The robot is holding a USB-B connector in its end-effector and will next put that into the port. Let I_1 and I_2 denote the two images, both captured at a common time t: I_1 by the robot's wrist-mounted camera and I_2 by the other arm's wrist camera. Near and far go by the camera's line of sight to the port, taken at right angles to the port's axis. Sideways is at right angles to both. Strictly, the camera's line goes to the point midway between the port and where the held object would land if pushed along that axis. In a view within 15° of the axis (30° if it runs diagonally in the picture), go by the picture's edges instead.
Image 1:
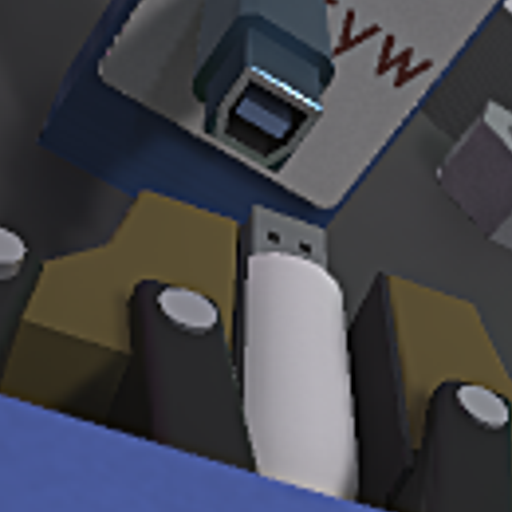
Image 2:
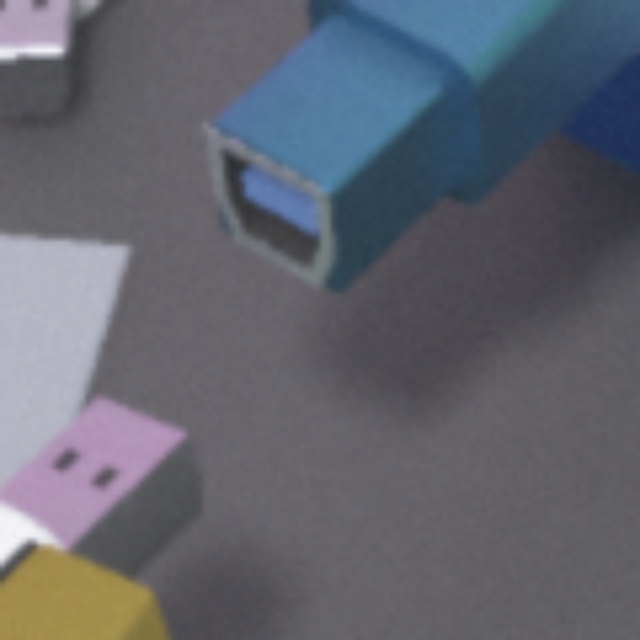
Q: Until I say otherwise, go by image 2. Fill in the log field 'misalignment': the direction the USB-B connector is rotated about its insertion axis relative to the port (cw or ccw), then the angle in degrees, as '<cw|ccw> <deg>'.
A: ccw 11.7

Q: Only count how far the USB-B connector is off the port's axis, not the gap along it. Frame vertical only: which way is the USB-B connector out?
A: Toward the bottom
